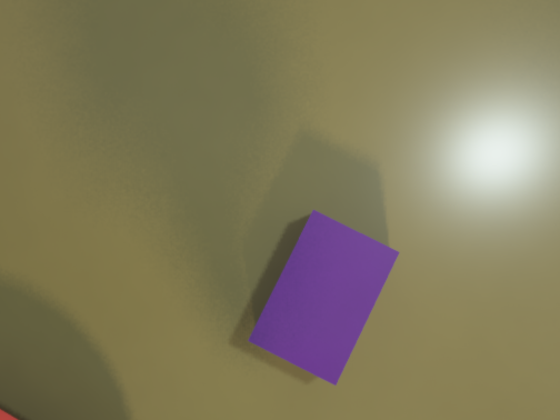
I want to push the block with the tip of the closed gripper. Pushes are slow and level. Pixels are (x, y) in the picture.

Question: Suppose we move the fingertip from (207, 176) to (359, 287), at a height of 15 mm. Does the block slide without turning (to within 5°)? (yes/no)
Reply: no

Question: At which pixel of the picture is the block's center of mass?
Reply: (323, 292)

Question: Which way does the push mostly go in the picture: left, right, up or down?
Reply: right
